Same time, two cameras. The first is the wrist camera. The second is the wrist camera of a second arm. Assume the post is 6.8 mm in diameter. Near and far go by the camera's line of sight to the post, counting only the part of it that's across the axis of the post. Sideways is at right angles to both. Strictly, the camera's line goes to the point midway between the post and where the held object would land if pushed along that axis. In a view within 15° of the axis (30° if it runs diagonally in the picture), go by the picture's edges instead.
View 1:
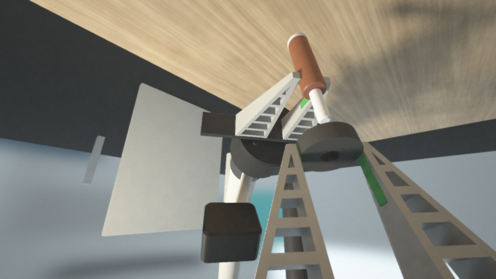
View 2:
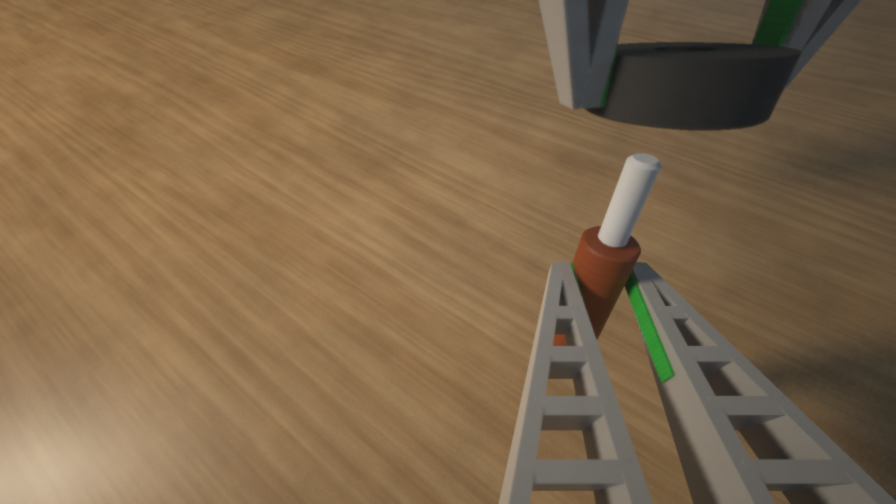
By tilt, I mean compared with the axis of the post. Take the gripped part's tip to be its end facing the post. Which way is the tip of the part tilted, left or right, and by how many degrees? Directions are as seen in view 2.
Right, 5 degrees
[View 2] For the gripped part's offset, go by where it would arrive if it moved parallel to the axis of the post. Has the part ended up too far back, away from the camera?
No
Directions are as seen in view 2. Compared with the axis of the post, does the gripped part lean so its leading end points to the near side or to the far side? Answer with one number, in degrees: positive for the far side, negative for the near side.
-3
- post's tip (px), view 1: (325, 121)
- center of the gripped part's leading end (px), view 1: (324, 141)
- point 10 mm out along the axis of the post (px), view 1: (330, 137)
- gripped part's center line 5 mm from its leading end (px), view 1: (327, 149)
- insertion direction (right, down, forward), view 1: [-0.06, -0.84, 0.55]
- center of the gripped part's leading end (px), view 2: (665, 107)
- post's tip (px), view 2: (645, 158)
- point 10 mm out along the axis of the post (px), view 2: (666, 108)
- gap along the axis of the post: 10.9 mm
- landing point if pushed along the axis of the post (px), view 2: (642, 164)
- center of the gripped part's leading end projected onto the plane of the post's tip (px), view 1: (319, 124)
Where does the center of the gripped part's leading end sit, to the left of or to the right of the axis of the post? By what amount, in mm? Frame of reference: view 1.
left, 3.3 mm
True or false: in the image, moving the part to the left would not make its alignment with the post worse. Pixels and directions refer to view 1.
False
